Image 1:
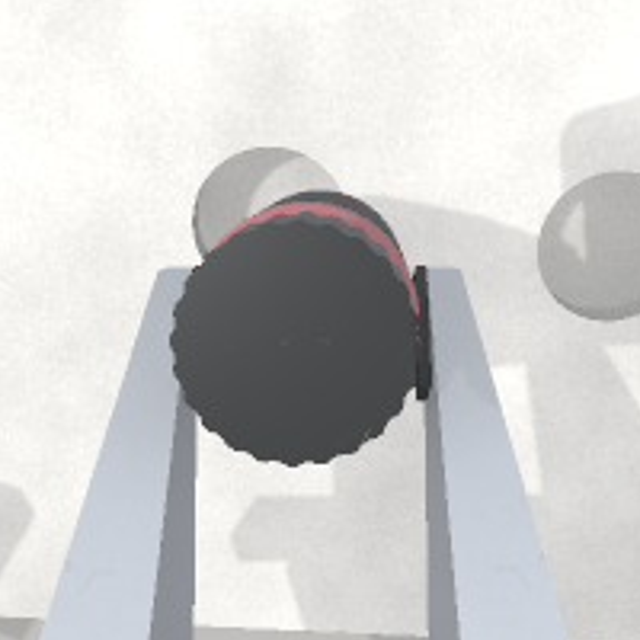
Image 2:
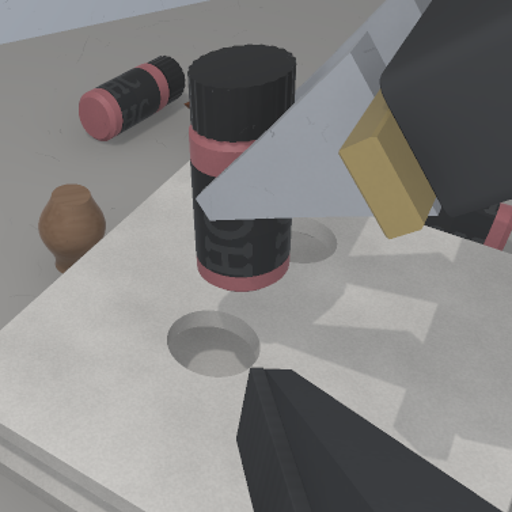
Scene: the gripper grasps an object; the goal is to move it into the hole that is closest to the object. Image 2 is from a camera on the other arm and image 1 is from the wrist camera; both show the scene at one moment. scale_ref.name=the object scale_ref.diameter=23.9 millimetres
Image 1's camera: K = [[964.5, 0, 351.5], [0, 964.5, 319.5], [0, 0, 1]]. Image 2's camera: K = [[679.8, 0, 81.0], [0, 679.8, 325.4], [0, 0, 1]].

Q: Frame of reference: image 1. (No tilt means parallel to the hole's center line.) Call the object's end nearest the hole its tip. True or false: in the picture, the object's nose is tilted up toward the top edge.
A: False
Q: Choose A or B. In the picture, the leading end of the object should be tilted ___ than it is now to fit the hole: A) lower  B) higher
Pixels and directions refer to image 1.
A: B
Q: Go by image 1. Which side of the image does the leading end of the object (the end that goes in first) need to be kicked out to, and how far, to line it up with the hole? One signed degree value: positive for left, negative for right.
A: 2°
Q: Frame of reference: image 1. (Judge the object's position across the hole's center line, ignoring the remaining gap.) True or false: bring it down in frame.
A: False
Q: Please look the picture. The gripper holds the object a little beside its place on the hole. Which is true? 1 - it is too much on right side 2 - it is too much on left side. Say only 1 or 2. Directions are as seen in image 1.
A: 1
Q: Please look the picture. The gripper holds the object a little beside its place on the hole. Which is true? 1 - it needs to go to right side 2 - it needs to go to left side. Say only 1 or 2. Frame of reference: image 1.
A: 2
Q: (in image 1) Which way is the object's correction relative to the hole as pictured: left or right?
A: Left
